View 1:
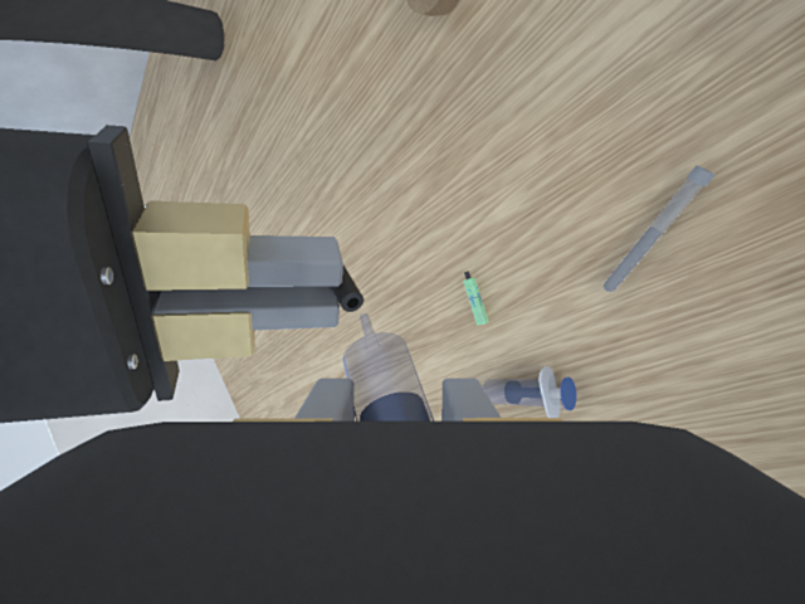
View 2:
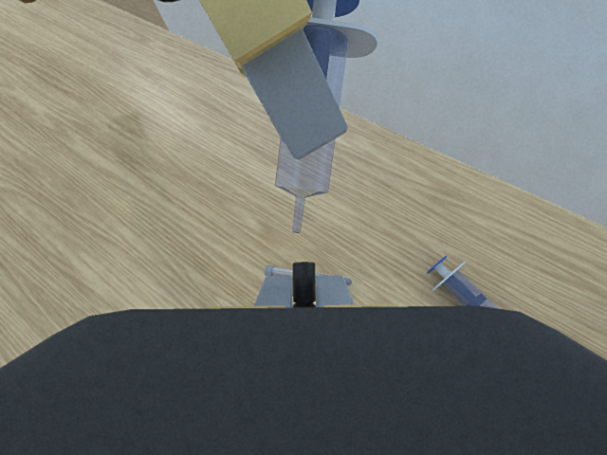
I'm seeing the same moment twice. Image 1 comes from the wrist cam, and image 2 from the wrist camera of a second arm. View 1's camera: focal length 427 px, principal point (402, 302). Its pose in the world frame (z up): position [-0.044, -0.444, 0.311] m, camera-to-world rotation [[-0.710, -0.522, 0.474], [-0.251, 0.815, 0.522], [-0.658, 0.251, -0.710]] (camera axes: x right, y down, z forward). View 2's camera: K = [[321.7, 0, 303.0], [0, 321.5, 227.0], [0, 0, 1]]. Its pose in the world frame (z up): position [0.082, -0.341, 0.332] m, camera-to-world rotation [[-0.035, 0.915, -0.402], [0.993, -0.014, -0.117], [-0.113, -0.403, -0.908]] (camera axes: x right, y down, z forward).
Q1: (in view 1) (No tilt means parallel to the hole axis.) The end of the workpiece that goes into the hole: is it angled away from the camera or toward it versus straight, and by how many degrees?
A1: Toward the camera, 4°
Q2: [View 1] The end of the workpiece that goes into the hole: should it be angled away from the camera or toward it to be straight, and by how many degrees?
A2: Away from the camera, 4°
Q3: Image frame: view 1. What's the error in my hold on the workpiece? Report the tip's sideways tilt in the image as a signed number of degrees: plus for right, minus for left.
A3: 10°
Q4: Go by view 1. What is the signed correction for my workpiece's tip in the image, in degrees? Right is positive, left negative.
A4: -10°
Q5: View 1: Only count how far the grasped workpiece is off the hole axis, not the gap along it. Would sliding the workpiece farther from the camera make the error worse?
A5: No
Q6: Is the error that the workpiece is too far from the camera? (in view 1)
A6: No
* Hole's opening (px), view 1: (353, 303)
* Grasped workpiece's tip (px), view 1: (364, 316)
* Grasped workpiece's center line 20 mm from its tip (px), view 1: (377, 361)
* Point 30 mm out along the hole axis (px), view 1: (383, 357)
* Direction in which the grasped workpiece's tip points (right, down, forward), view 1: [-0.27, -0.69, 0.67]
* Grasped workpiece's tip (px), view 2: (296, 232)
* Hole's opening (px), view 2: (303, 262)
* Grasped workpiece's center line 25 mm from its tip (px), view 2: (304, 169)
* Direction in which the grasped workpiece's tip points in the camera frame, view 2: [-0.12, 0.99, 0.09]
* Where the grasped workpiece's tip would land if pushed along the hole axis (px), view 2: (296, 262)
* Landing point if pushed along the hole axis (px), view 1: (352, 296)
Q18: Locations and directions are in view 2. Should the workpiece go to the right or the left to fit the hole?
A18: It should go to the right.
